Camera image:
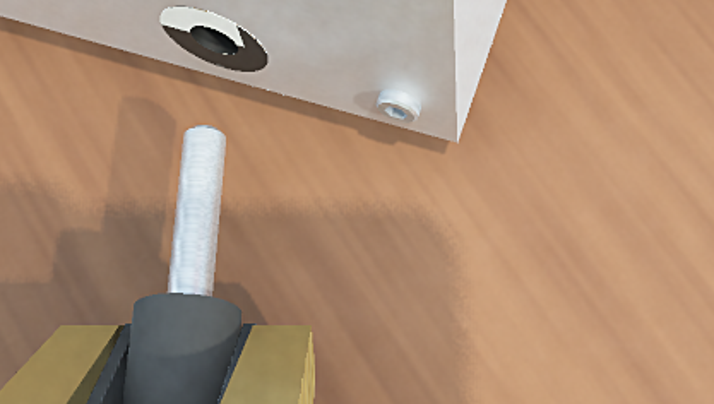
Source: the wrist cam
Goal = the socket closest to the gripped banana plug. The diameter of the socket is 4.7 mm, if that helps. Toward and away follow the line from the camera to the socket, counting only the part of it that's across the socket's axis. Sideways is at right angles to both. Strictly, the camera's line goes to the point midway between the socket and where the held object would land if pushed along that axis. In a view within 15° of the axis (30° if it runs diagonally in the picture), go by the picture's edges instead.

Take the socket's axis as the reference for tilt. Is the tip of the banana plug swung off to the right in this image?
No.
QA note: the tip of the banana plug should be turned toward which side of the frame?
Right
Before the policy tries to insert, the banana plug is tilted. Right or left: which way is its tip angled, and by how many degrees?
Left, 15 degrees
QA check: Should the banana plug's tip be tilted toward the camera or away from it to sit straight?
The tip should be tilted 7° toward the camera.
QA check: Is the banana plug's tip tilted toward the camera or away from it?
The tip is tilted 7° away from the camera.
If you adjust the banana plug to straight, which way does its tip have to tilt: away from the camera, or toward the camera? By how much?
Toward the camera, 7 degrees
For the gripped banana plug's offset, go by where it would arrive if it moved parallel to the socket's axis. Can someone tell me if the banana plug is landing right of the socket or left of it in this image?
It's landing right of it.
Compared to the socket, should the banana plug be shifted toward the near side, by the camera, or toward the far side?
Toward the near side, 6 mm.
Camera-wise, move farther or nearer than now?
Nearer
